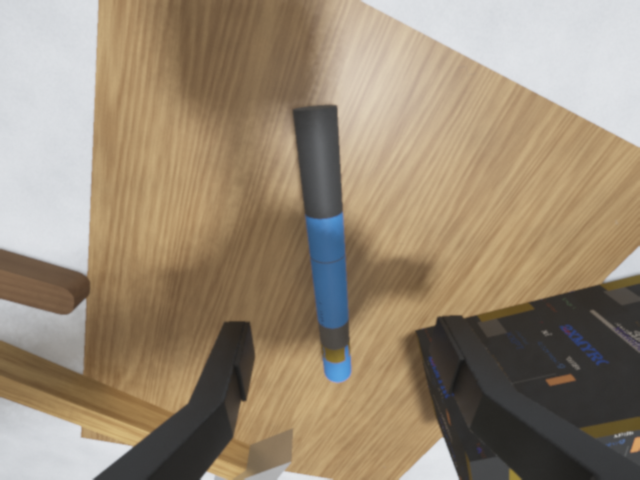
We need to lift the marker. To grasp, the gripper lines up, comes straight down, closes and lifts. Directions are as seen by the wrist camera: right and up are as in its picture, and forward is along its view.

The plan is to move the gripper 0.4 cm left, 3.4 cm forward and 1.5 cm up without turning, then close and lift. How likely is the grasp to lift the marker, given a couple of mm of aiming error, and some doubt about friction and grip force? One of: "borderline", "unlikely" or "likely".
likely

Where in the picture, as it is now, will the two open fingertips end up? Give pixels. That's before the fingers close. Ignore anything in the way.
[259, 285] and [397, 281]

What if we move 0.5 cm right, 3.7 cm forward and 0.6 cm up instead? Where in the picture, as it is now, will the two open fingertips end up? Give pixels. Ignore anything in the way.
[280, 301] and [415, 298]

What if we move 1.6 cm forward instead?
[261, 325] and [417, 321]

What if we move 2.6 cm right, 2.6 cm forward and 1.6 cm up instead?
[323, 283] and [468, 279]

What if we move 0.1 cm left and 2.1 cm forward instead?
[260, 322] and [411, 318]

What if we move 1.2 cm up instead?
[253, 306] and [432, 301]

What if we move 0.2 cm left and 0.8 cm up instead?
[248, 315] and [427, 311]

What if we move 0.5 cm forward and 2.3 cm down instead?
[256, 393] and [427, 387]
